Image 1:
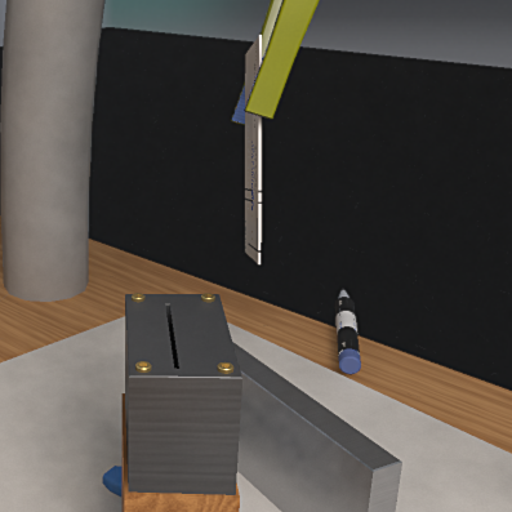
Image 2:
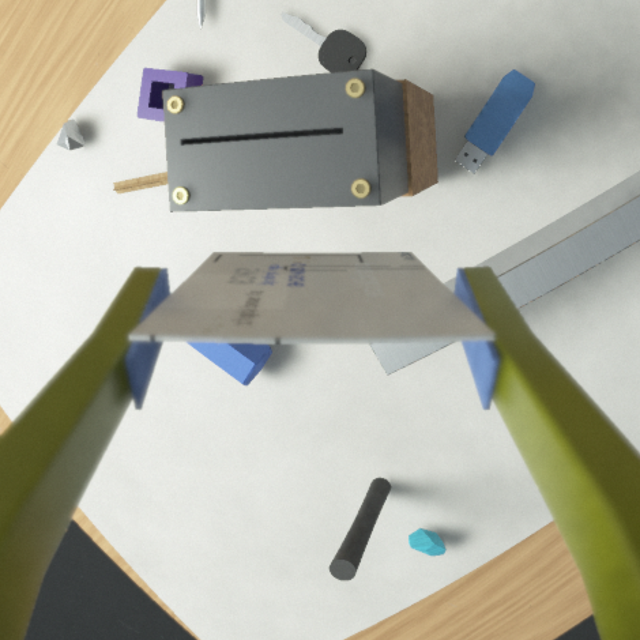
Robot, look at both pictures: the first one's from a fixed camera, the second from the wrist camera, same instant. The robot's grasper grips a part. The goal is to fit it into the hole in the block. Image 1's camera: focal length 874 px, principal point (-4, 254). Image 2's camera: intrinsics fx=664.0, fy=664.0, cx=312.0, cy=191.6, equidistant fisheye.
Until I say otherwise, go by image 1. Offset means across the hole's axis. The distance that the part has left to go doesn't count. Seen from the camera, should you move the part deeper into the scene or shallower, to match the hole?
Shallower

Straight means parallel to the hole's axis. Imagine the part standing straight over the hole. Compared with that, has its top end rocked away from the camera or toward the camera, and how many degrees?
Away from the camera, 17 degrees.

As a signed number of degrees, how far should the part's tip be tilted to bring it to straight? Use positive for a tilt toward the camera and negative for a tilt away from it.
-17°

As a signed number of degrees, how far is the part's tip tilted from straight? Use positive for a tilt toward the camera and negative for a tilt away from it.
+17°

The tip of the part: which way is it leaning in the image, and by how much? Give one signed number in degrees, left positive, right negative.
-2°

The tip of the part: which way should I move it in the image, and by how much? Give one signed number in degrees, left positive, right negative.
2°

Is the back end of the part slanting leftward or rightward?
It slants leftward.

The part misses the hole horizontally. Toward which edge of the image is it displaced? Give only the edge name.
right

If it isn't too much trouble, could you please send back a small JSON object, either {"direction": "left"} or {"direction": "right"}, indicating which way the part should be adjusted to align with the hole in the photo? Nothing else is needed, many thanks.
{"direction": "left"}

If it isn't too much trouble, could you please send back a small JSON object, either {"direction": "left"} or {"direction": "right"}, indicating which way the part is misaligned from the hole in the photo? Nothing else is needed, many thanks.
{"direction": "right"}
